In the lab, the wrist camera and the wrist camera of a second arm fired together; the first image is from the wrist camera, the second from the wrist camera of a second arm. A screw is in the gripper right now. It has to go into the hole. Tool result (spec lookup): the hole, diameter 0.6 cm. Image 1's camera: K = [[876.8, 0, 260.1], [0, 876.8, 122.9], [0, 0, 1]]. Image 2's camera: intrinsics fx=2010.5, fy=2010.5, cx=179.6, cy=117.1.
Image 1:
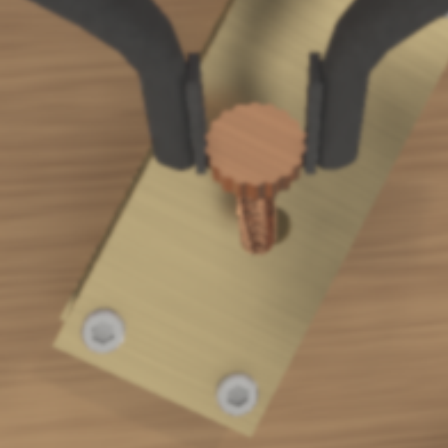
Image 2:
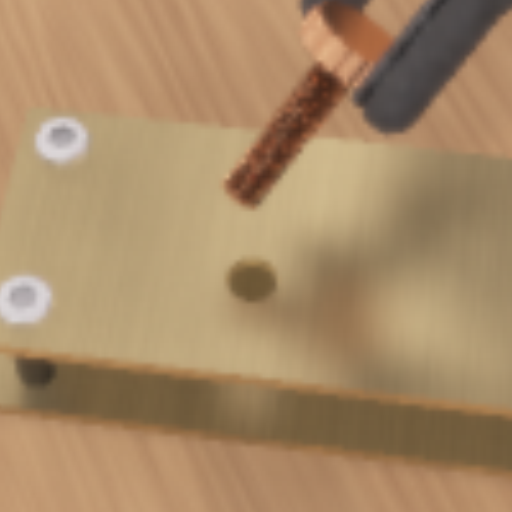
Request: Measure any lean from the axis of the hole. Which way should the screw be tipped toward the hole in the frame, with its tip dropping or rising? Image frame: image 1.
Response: rising

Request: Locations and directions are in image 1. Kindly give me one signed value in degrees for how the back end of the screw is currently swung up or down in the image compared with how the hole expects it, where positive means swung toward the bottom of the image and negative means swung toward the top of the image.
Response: -40°

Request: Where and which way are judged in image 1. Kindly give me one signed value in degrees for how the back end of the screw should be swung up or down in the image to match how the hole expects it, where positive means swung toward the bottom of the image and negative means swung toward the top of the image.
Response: +40°

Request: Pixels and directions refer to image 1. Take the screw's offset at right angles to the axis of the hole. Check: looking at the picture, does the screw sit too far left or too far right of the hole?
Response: Too far left

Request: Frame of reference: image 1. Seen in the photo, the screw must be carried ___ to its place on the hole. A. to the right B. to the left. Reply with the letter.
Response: A

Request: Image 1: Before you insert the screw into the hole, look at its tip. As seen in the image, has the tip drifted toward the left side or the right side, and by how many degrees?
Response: The right side, 7 degrees

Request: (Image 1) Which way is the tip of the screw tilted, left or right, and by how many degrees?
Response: Right, 7 degrees
